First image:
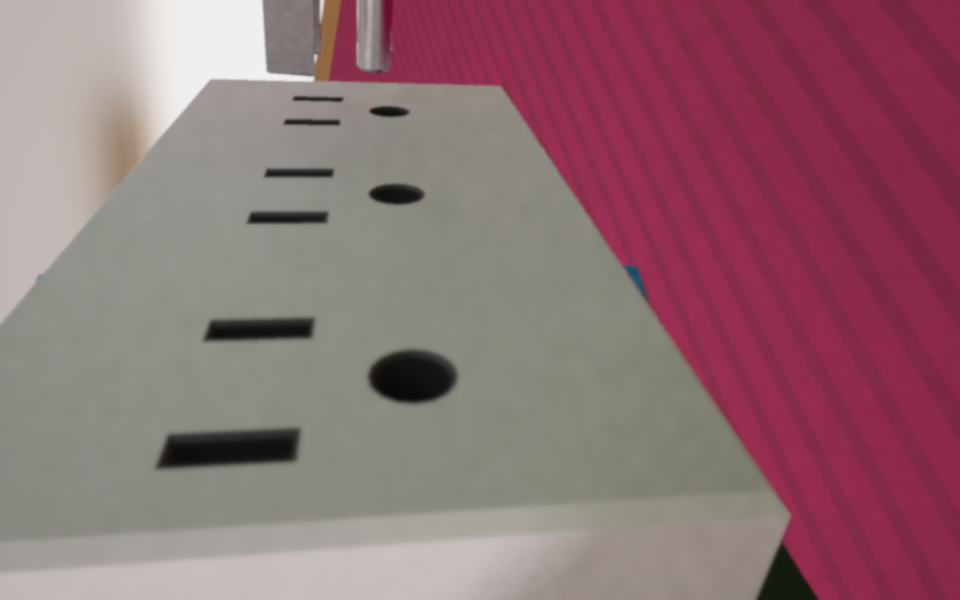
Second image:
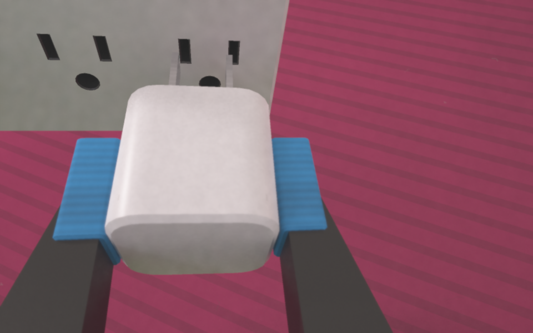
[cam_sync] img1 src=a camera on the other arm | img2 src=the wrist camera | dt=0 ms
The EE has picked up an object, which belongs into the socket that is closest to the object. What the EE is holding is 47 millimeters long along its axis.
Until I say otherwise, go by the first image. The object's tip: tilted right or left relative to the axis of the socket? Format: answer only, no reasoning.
left
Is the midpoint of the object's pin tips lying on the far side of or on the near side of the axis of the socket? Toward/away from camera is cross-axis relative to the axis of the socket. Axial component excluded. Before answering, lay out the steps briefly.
The first image: tip at (332, 66), socket at (350, 110)
The second image: tip at (203, 78), socket at (209, 67)
Let g be the gap along the axis, d the offset away from the first image's camera, and s the offset to the right in the first image
s ≈ -2.3 mm
In the first image it looks 6.1 mm out along the axis: 0.96 g + 0.27 d = 6.1
In the second image it looks -1.7 mm across the axis (right is positive): 1.0 d + 0.04 s = -1.7
Solving: g = 6.8 mm, d = -1.6 mm
Answer: near side
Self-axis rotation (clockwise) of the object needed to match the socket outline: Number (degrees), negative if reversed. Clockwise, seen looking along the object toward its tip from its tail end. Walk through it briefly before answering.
Across its tip, its midline runs from (272, 61) to (389, 70)
Matched to the socket, that would run from (272, 61) to (389, 70)
So it's rolled about 0°
Answer: 0
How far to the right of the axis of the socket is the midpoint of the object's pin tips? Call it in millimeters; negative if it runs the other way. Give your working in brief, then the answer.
Tip at (332, 66), socket at (350, 110)
Gap along the axis ≈ 6.8 mm
Pushed straight in, it lands at (334, 113)
Its miss has a component of 15.8 px left
Scale that way ≈ 6.81 px/mm
Offset = 15.8 / 6.81 = 2.3 mm
Answer: -2.3
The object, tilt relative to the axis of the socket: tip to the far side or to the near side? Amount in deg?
2° to the far side
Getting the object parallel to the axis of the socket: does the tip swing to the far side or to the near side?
near side
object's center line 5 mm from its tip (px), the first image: (332, 29)
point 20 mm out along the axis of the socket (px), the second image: (210, 121)
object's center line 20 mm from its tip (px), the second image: (200, 139)
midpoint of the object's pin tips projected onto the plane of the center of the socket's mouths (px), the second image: (203, 61)
